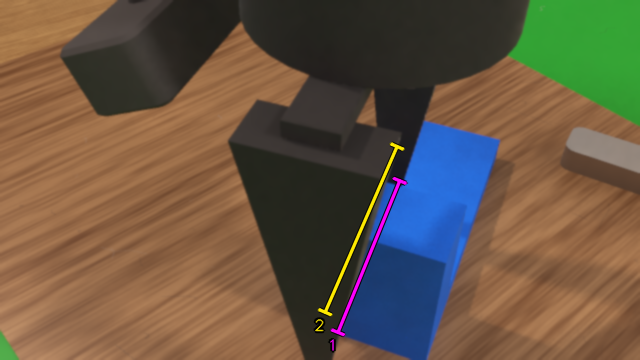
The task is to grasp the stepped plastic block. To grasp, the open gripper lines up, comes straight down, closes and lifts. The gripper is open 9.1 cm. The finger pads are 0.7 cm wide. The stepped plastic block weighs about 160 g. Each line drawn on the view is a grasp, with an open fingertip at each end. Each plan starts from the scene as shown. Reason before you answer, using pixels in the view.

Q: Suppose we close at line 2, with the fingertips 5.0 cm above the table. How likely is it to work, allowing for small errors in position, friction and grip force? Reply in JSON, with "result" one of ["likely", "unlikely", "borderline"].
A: Open fingertips: (325, 312) and (397, 146)
Way in: clear.
The fingers overlap it by 1.0 cm from their tips.
Width at the pads: 2.9 cm
Once gripped, the pads press on it head-on.
Weight: about 160 g
Center of mass: (394, 234), 3.0 cm horizontally from the middle of where it's gripped
The pads can hold that.
Answer: {"result": "likely"}

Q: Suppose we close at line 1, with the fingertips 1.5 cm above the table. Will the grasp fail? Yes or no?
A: Open fingertips: (337, 332) and (399, 180)
Way in: clear.
The fingers overlap it by 4.5 cm from their tips.
Width at the pads: 3.0 cm
Once gripped, the pads press on it head-on.
Weight: about 160 g
Center of mass: (394, 234), 3.0 cm horizontally from the middle of where it's gripped
The pads can hold that.
Answer: No
